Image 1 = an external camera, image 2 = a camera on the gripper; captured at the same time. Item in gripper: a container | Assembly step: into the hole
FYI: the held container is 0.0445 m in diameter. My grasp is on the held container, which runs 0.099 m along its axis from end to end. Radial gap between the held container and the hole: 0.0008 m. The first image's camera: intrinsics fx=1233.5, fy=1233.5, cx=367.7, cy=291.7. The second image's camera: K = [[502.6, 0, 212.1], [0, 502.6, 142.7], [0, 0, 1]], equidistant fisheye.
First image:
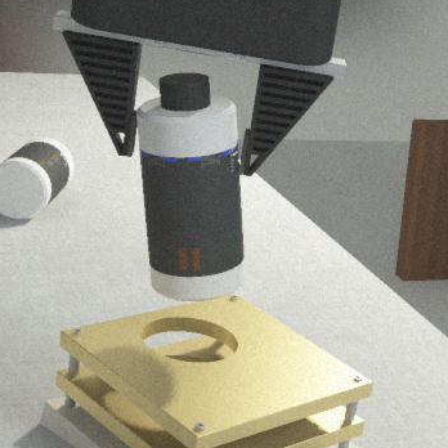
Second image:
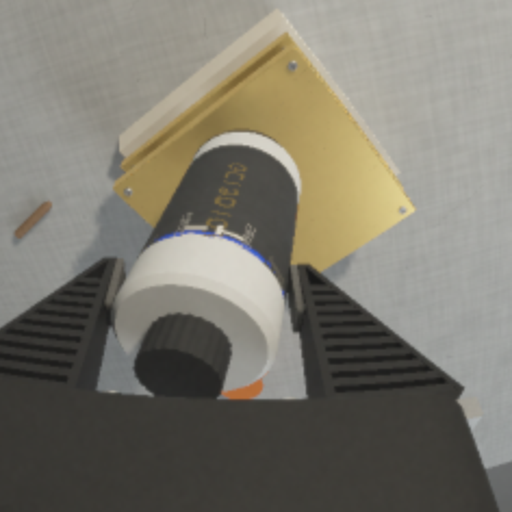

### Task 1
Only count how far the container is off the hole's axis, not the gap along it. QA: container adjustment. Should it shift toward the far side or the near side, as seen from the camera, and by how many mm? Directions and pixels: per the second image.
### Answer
Far side, 10.9 mm
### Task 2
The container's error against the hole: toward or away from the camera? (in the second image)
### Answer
Toward
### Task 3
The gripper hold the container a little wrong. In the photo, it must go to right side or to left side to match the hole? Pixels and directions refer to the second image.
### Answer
Left side
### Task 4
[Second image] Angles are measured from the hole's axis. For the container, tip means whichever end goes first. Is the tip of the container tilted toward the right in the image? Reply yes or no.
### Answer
yes
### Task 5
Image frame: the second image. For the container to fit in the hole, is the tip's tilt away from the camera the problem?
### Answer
Yes
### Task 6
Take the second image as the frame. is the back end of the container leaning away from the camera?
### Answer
no
